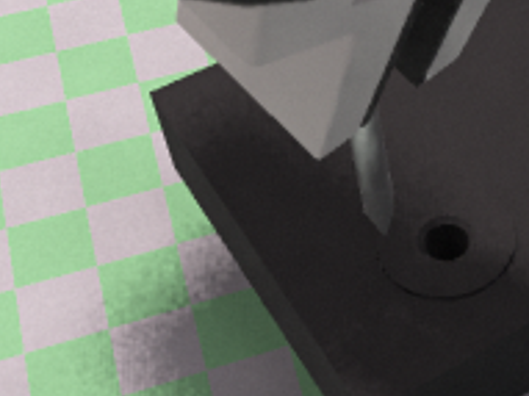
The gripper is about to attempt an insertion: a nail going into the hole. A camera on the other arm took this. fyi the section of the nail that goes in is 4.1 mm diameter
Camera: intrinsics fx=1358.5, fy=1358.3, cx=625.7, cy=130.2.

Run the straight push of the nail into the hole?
No. Shift the nail 8 mm right and 6 mm away from the camera. Then push it straight in.
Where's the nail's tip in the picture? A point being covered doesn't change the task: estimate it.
(384,233)
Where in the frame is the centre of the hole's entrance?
(446,238)
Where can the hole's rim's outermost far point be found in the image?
(443,220)
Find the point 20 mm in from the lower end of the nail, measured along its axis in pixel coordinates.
(367,143)
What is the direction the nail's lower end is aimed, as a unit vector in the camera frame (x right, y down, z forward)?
[-0.03, 0.62, 0.78]
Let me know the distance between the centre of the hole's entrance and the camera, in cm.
20.2 cm
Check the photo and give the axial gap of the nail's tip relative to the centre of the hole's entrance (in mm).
11 mm
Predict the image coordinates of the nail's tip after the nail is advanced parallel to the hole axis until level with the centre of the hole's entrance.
(391,279)
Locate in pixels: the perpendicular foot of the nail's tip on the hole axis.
(441,191)
